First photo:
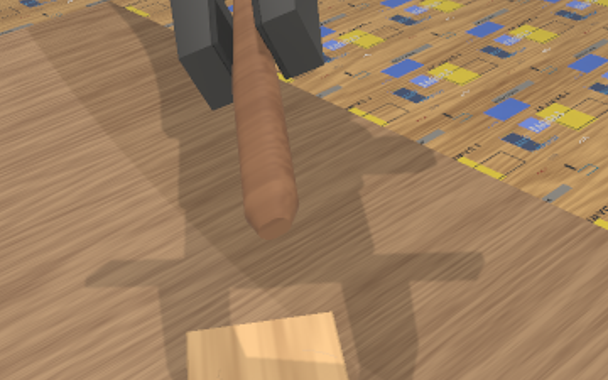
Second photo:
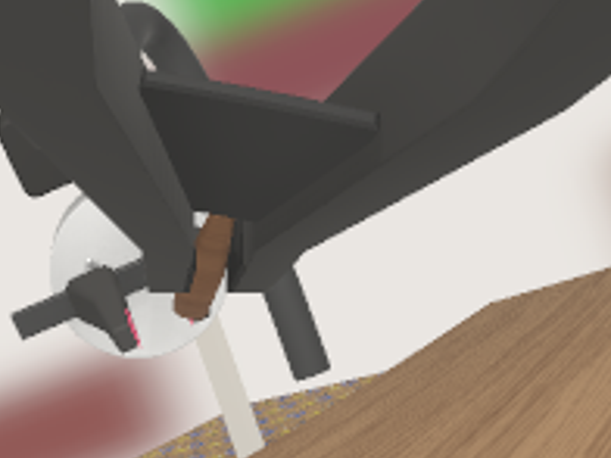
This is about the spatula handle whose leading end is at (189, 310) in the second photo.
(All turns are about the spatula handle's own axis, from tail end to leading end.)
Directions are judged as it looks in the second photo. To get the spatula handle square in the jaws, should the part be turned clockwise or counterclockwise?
counterclockwise
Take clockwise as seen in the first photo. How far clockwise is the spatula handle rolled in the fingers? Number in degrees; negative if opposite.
-10
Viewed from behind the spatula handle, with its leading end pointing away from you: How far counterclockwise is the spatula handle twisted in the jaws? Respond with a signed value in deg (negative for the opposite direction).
-10
